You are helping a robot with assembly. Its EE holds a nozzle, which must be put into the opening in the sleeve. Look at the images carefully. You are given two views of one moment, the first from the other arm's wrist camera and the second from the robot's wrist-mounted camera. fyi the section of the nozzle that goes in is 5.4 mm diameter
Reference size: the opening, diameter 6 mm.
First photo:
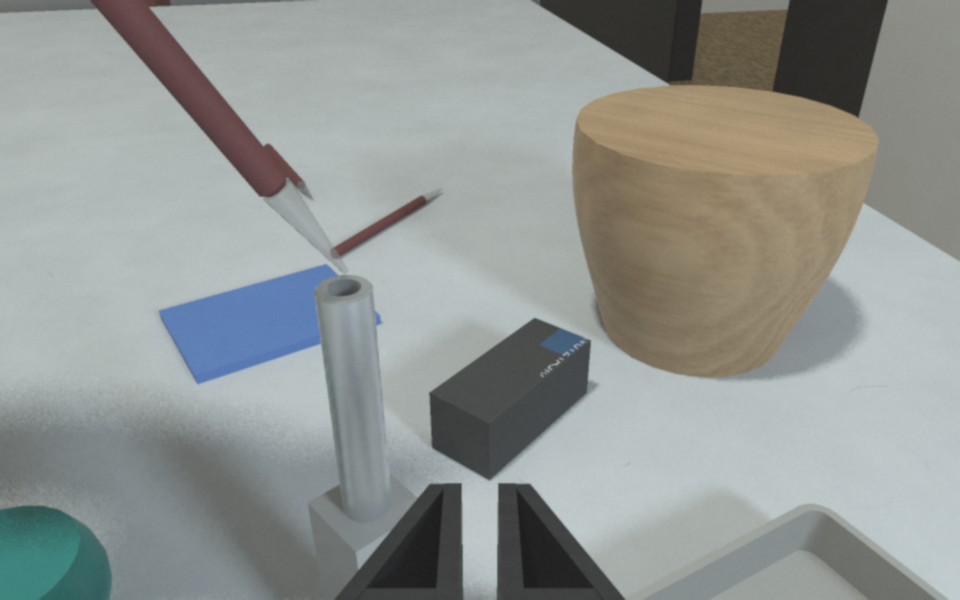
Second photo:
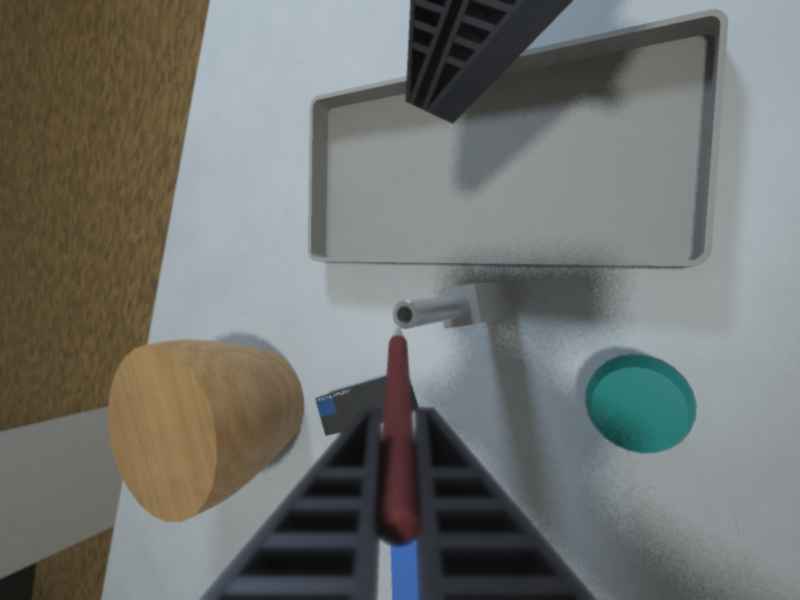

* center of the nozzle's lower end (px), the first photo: (346,272)
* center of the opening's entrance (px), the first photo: (343,287)
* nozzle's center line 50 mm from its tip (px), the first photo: (132,18)
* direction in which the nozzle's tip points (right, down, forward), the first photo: [0.50, 0.68, 0.53]
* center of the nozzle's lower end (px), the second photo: (398,326)
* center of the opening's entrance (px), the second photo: (404,314)
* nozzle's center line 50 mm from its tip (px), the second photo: (397,384)
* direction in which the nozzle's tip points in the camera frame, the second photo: [0.00, -0.21, 0.98]
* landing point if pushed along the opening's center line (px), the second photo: (398,326)
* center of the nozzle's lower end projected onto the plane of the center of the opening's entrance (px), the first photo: (346,274)
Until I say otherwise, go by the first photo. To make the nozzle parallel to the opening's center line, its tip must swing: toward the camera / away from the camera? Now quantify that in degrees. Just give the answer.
toward, 1°
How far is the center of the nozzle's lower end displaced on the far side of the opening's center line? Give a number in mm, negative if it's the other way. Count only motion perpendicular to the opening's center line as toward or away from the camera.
5
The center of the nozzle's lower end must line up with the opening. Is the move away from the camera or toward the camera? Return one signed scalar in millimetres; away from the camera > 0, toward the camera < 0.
-5
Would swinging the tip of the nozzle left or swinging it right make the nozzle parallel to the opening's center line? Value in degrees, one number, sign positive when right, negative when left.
-30
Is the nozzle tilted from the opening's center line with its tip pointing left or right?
right
